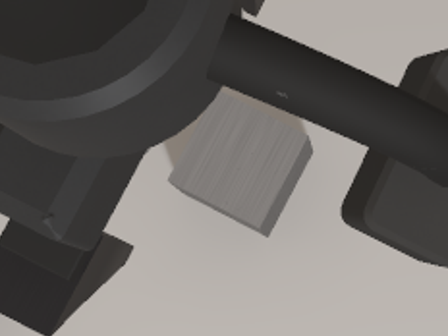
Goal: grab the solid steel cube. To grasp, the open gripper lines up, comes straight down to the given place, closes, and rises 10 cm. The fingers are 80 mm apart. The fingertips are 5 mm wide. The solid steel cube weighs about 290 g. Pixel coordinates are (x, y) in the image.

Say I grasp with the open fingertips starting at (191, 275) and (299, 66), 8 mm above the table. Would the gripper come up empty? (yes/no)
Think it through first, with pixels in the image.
Way in: clear.
The fingers overlap it by 25 mm from their tips.
Width at the pads: 33 mm
Once gripped, the pads press on it head-on.
Weight: about 290 g
Center of mass: (243, 165), 0 mm horizontally from the middle of where it's gripped
The pads can hold that.
Answer: no
